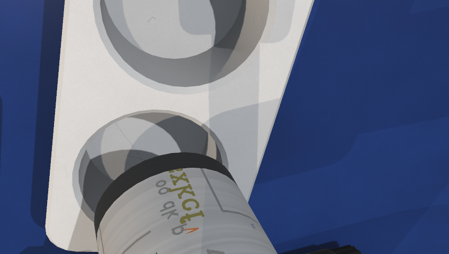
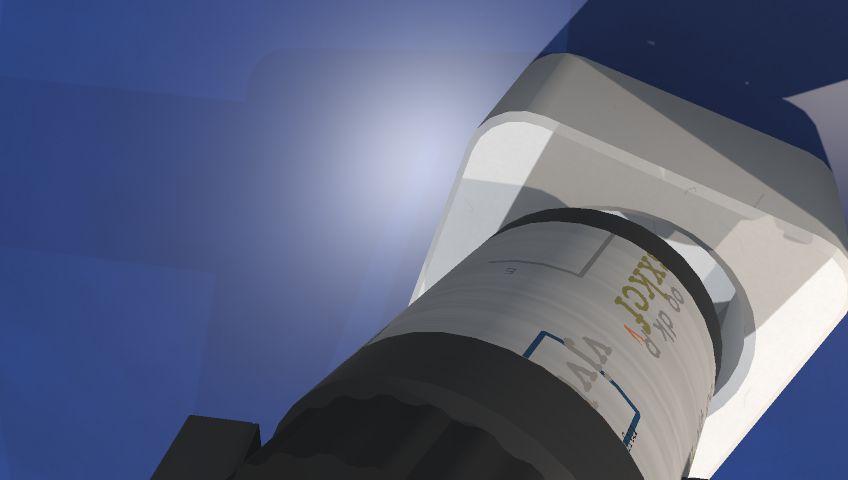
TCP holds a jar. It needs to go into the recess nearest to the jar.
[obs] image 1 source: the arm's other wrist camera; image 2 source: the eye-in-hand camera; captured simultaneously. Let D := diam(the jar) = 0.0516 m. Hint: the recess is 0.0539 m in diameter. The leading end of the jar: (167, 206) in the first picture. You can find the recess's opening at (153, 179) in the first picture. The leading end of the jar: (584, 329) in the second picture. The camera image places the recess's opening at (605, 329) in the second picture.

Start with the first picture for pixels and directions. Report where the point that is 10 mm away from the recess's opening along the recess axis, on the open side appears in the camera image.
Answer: (156, 195)

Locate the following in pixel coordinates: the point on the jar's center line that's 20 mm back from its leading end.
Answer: (182, 248)

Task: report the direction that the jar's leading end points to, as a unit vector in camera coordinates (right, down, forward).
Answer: [-0.35, -0.54, 0.76]

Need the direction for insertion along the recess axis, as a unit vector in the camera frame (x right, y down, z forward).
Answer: [-0.23, -0.45, 0.86]

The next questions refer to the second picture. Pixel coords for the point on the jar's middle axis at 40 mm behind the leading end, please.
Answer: (509, 441)

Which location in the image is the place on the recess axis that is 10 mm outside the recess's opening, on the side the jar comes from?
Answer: (597, 358)

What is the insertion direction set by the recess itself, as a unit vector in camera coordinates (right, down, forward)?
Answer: [0.35, -0.48, 0.81]

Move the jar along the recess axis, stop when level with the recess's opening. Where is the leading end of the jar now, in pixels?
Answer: (592, 302)

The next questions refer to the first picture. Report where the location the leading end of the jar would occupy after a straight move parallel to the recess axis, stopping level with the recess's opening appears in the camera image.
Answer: (164, 190)

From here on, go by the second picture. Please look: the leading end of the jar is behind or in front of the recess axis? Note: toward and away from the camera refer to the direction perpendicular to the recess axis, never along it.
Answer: in front

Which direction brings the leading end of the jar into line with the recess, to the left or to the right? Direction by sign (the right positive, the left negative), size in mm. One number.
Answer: 4.0

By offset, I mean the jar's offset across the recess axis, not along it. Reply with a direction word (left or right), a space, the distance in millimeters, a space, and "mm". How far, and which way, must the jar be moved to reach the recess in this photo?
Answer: right 4.0 mm

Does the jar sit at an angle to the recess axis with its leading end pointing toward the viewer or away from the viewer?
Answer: away

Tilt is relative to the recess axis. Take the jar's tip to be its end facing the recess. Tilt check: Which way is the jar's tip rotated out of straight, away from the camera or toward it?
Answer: The tip is rotated 7° away from the camera.

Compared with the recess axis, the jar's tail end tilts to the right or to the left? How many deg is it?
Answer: left, 8°

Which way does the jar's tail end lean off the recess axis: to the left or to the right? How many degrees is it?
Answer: left, 8°

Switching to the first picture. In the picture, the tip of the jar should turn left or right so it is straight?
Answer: right

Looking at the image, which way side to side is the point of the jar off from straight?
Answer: Left

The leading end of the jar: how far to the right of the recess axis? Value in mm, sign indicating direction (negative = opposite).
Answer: 3.3

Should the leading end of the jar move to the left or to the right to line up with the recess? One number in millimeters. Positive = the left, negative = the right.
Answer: 3.3
